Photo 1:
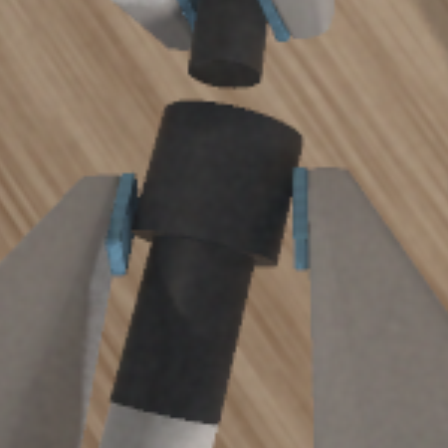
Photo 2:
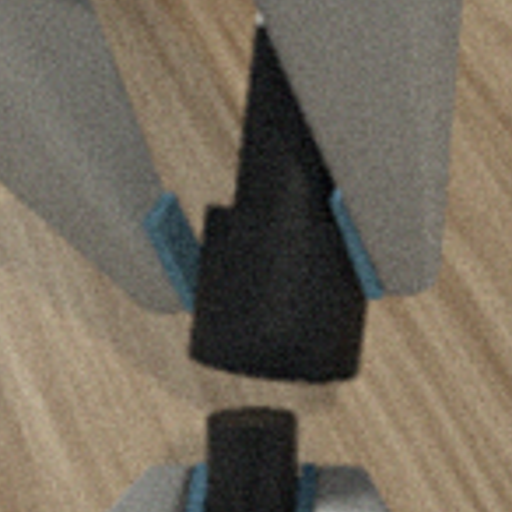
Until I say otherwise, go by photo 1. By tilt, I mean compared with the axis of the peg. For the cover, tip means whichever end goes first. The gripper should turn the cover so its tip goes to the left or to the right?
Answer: So the tip goes to the left.
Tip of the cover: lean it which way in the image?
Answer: Left
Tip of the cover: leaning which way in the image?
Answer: Right
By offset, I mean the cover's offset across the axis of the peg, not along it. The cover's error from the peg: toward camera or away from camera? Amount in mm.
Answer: Away from camera, 8 mm.
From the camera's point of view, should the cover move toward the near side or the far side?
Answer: Toward the near side.
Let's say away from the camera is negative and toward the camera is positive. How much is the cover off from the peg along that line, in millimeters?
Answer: -8 mm
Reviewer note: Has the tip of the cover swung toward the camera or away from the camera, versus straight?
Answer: The tip has swung 5° toward the camera.
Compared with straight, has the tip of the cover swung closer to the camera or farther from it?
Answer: closer
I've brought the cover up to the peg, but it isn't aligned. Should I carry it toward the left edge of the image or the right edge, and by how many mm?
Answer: The left edge, 2 mm
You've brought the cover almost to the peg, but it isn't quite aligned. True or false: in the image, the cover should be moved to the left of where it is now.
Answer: True
